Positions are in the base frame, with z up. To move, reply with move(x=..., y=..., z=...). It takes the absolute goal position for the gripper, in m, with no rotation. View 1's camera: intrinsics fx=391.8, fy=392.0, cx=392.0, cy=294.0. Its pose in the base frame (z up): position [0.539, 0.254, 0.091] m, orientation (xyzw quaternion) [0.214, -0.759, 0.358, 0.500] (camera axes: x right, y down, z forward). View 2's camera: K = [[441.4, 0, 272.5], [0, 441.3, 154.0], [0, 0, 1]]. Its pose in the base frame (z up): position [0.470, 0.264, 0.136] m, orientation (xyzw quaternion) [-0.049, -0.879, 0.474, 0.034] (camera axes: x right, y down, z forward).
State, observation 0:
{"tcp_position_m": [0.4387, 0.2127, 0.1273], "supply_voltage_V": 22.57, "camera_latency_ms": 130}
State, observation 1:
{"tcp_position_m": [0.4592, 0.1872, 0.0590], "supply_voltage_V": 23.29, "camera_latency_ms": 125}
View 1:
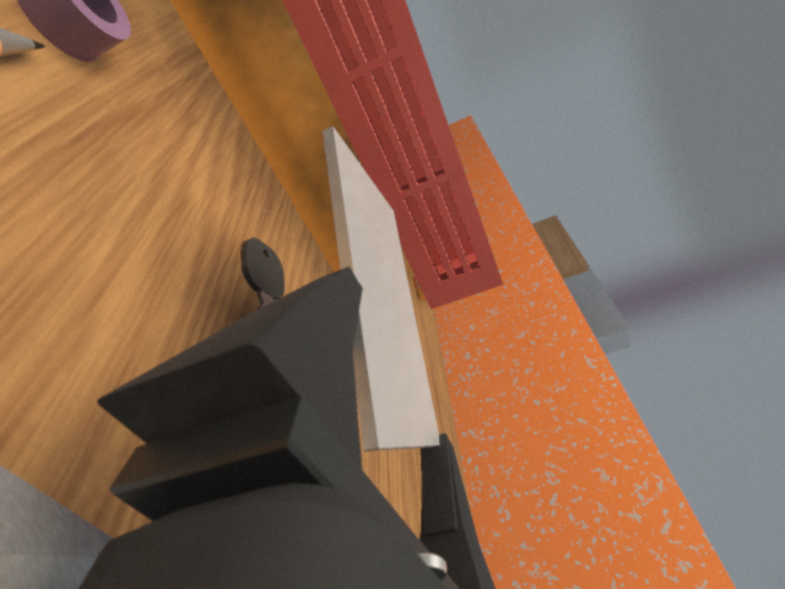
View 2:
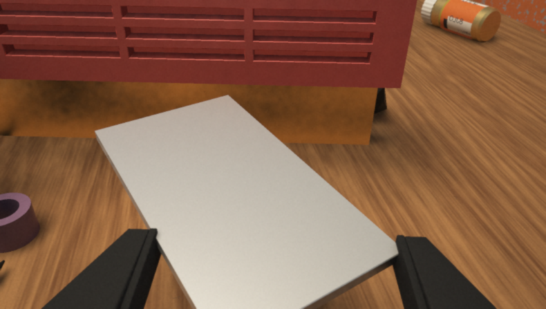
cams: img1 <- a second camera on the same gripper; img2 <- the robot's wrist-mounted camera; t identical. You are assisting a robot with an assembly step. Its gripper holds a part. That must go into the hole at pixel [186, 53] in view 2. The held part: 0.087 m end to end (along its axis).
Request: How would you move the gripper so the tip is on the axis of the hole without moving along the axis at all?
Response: move(x=0.4601, y=0.1871, z=0.0646)

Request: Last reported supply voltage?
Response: 23.29 V
